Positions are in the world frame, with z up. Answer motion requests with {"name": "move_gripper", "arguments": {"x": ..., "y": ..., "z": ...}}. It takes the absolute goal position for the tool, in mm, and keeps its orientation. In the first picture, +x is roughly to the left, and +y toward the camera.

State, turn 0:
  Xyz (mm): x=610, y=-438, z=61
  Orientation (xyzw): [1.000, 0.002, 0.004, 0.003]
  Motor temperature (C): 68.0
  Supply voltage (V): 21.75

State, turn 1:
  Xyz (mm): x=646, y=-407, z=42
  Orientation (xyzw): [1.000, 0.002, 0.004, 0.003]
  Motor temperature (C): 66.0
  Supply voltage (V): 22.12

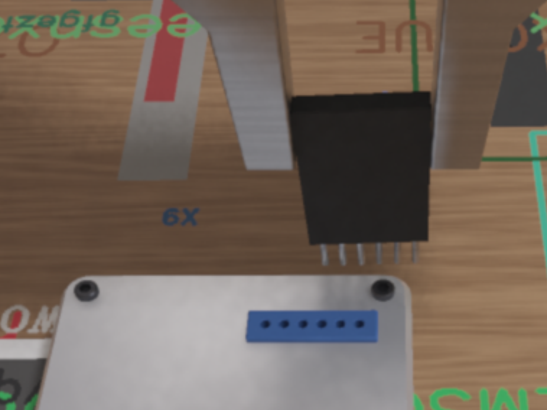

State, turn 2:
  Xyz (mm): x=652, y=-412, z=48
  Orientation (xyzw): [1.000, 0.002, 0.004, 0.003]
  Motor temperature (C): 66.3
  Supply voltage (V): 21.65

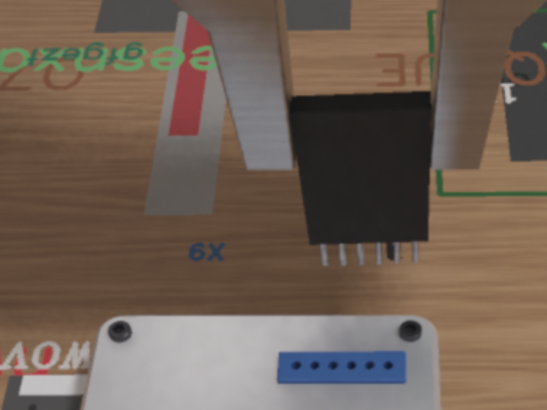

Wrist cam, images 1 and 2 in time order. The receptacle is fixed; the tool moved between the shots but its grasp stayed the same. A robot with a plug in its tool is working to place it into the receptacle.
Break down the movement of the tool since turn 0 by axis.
x=42, y=26, z=-13
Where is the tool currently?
x=652, y=-412, z=48
